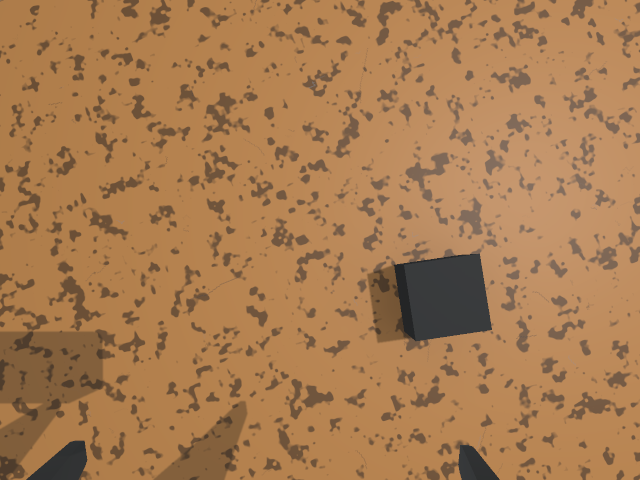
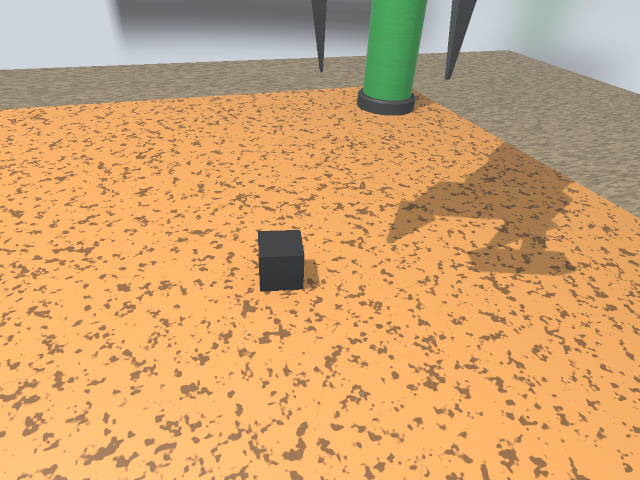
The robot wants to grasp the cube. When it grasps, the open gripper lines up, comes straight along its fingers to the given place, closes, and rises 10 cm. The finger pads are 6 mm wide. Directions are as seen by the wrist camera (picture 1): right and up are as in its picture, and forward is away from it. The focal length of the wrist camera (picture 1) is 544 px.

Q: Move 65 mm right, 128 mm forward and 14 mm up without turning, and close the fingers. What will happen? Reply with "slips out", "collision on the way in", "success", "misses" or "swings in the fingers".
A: success

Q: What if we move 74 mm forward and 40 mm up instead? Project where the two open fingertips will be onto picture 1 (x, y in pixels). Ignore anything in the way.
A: (179, 251) and (403, 253)

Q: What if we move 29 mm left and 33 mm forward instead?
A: (30, 402) and (317, 405)
